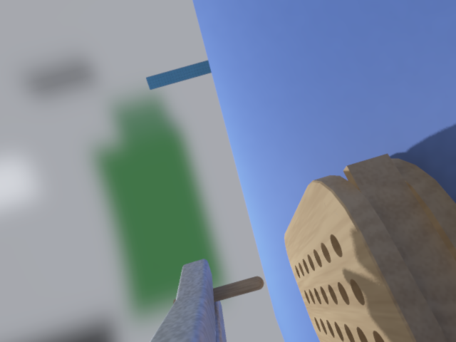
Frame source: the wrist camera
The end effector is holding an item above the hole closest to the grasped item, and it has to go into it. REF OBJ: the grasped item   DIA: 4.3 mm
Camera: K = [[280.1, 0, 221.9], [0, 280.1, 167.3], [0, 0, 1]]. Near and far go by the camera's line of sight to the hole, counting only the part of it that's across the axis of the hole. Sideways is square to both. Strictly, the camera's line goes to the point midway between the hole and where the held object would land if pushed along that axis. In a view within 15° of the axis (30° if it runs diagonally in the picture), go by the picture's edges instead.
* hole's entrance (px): (317, 258)
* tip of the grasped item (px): (263, 281)
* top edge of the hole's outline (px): (313, 249)
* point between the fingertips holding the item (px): (202, 287)
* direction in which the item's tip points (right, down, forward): [0.94, -0.31, -0.12]
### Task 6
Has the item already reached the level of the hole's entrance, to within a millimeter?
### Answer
no
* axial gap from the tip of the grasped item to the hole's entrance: 20 mm
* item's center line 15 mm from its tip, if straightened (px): (220, 294)
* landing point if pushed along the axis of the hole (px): (319, 264)
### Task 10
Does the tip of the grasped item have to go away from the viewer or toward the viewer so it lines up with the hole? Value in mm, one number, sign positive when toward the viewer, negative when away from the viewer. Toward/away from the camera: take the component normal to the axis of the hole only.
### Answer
1
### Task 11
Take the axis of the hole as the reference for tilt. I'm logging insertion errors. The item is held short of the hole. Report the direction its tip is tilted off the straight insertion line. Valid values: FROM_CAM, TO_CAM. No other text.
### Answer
TO_CAM
